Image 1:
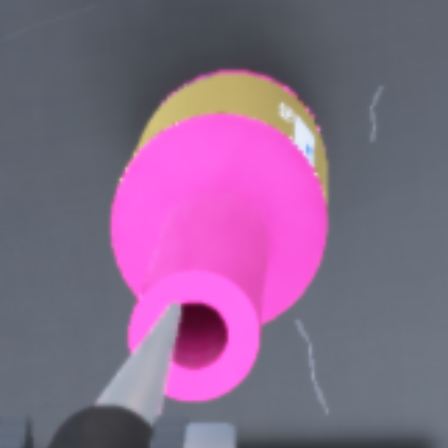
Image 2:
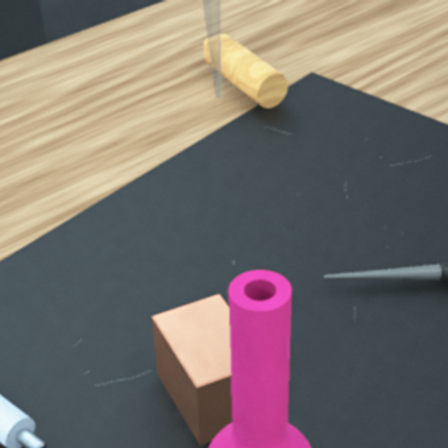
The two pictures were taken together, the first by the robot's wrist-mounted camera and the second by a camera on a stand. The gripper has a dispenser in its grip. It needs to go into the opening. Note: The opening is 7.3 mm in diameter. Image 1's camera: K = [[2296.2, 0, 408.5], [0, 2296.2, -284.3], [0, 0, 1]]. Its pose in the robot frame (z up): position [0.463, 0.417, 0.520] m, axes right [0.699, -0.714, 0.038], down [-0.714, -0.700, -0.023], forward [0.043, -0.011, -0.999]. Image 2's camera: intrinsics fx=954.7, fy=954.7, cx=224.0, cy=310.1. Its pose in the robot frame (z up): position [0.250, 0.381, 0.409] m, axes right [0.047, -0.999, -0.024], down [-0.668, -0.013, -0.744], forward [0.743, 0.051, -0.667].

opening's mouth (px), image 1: [194, 335]
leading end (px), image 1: [174, 308]
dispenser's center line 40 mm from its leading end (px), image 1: [117, 437]
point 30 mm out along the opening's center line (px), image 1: [176, 413]
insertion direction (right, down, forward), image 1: [-0.04, 0.02, 1.00]
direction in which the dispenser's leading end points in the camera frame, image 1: [0.00, 0.03, 1.00]
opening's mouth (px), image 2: [260, 290]
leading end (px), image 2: [218, 96]
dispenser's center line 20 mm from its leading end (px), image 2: [211, 1]
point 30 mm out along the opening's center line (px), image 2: [260, 176]
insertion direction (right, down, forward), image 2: [0.02, 0.74, 0.67]
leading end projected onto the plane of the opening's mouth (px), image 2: [223, 262]
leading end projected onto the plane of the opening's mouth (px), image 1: [200, 215]

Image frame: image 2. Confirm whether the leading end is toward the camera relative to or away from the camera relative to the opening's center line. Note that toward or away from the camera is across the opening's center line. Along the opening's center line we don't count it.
away

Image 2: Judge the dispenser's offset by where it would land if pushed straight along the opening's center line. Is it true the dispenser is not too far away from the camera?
No

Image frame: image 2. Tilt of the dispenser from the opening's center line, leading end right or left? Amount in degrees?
right, 2°

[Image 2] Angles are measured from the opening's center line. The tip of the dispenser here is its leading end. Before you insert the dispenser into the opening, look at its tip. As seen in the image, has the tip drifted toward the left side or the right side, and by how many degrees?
The right side, 2 degrees
